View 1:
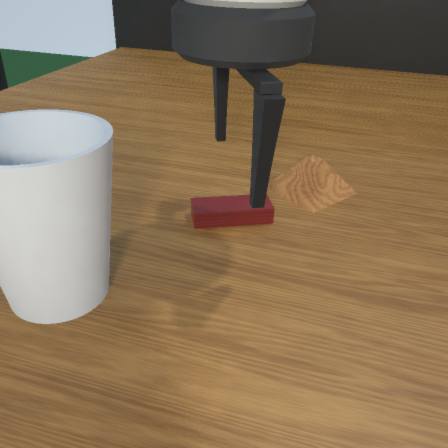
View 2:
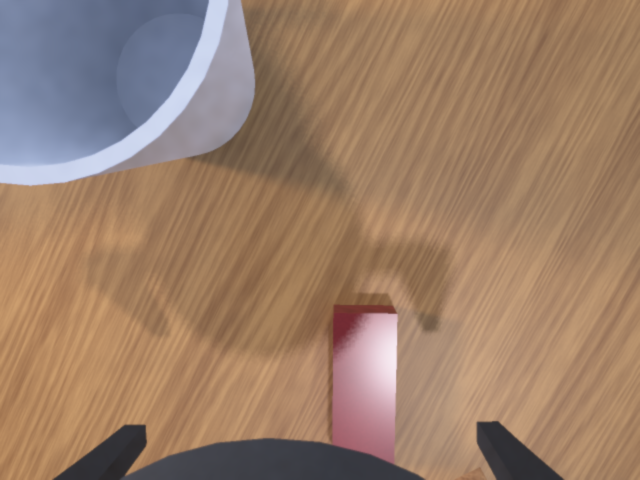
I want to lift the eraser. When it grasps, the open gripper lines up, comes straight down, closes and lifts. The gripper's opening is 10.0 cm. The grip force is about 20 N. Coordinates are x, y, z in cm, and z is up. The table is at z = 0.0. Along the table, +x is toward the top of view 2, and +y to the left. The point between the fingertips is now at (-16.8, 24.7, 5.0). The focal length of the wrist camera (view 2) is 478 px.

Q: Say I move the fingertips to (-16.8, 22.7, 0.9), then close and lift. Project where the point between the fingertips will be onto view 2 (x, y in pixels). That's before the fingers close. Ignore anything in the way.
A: (367, 380)

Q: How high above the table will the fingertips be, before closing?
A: 0.9 cm

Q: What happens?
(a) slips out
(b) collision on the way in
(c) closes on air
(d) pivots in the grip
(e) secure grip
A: e

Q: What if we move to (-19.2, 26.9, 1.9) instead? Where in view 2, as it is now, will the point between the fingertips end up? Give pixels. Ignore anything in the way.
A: (256, 450)

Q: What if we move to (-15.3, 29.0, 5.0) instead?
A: (165, 382)

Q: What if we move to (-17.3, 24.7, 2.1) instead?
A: (313, 405)

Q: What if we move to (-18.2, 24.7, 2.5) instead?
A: (313, 434)
